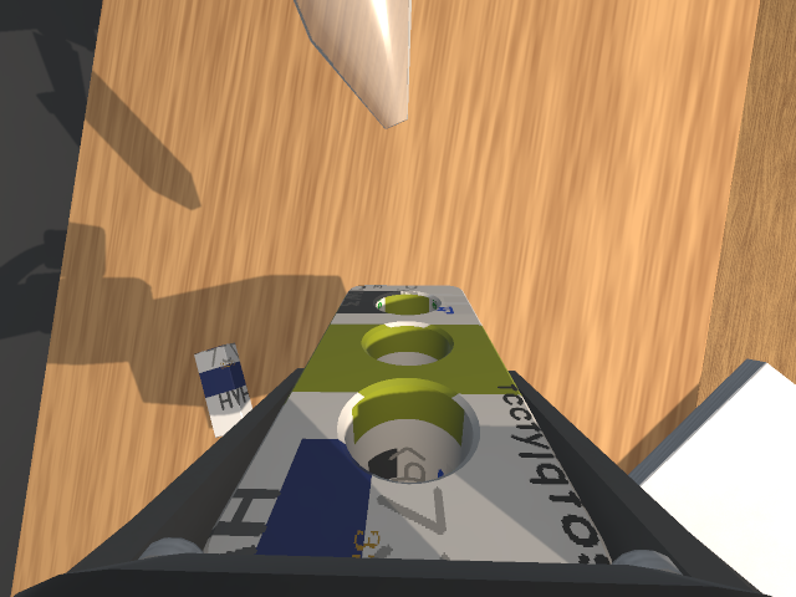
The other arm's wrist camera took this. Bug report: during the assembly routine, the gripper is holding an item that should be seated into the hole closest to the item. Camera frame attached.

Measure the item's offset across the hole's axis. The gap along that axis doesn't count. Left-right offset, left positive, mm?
3.1 mm
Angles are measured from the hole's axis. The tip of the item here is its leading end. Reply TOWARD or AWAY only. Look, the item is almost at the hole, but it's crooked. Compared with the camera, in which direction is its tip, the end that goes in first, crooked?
AWAY
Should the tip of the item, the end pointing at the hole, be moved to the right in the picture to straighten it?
No
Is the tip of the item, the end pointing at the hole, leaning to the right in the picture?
Yes
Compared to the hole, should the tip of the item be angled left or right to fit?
Left.
